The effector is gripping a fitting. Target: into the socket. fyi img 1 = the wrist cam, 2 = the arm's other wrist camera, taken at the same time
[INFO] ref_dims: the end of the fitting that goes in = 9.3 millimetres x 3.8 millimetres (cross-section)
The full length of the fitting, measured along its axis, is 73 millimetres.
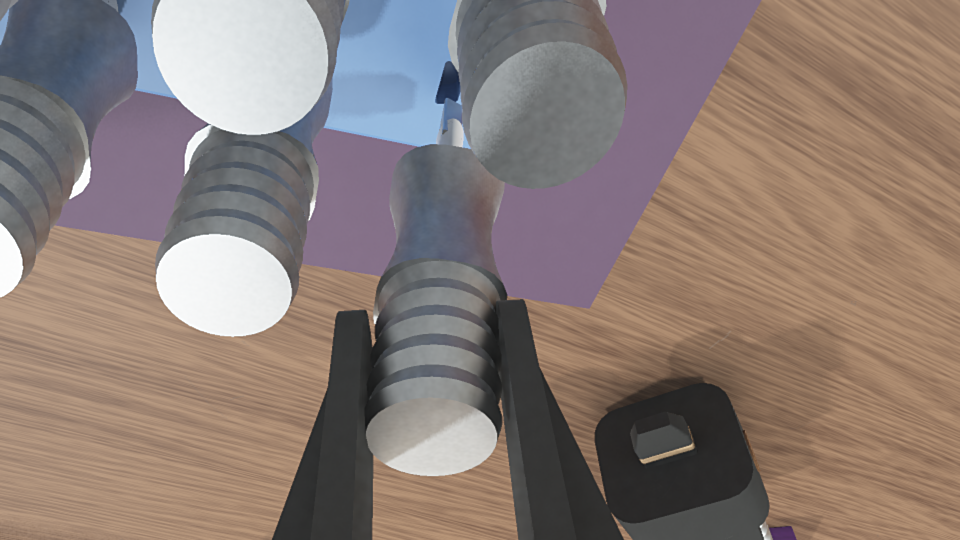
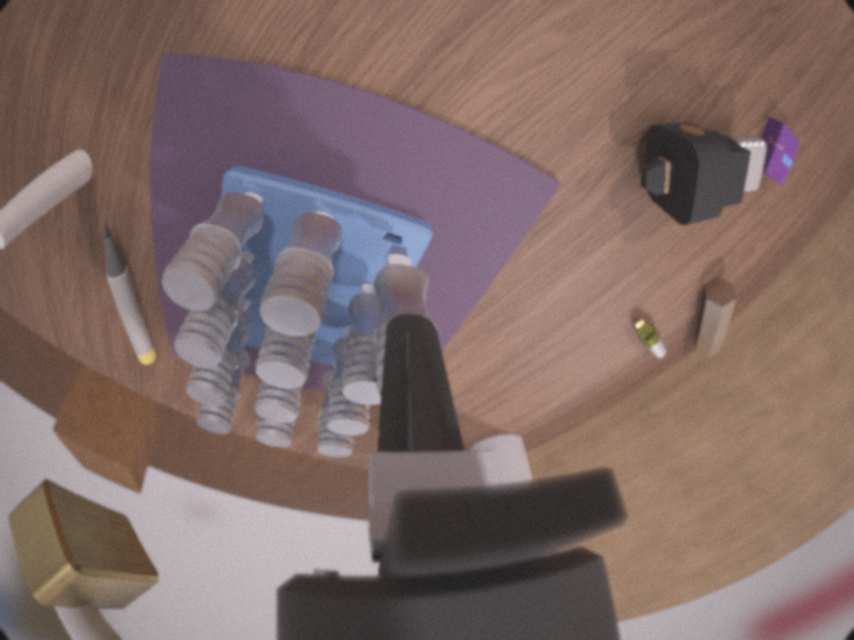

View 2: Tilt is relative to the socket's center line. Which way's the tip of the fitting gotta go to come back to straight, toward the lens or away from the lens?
Away
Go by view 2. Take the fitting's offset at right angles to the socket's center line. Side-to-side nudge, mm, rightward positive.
-2.3 mm
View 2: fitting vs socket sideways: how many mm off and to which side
2.3 mm, right
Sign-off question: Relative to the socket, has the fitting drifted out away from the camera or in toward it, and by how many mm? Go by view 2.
Out away from the camera, 0.6 mm
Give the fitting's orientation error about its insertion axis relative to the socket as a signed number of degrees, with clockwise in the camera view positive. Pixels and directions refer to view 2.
-5°
